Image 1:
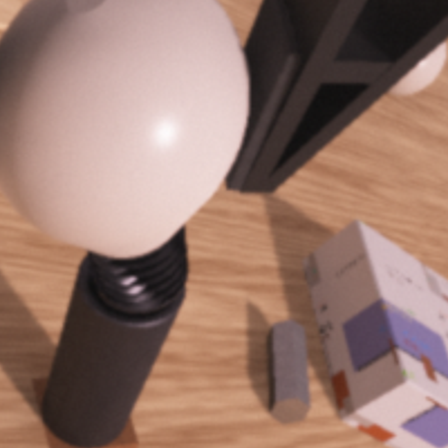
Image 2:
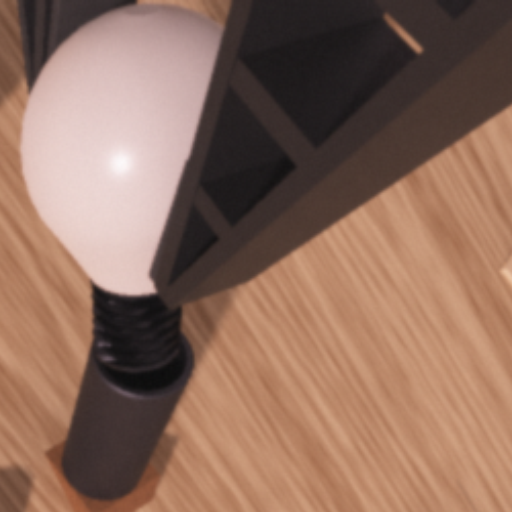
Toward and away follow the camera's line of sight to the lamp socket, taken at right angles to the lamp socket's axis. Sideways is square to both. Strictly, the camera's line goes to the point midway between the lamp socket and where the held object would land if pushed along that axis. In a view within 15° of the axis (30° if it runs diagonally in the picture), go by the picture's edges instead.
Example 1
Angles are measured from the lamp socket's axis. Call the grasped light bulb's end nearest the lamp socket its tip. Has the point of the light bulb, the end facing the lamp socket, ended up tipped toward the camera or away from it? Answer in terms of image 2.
Toward the camera
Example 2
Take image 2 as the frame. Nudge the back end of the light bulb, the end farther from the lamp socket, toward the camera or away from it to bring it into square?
Toward the camera
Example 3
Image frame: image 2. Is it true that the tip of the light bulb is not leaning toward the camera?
No
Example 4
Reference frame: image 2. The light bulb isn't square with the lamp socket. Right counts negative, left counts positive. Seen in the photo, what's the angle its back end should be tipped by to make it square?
-15°
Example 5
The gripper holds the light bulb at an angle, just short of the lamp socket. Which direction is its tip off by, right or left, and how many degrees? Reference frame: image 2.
Right, 15 degrees
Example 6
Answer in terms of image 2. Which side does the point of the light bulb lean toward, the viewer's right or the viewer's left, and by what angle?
The viewer's right, 15°
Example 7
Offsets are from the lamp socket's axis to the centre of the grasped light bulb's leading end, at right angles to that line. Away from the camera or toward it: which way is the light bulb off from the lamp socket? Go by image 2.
toward
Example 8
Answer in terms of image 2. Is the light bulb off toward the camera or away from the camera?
toward the camera
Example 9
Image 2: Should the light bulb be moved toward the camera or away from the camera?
away from the camera
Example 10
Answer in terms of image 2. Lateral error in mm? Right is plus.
-1.4 mm
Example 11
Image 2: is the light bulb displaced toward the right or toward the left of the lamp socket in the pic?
toward the left
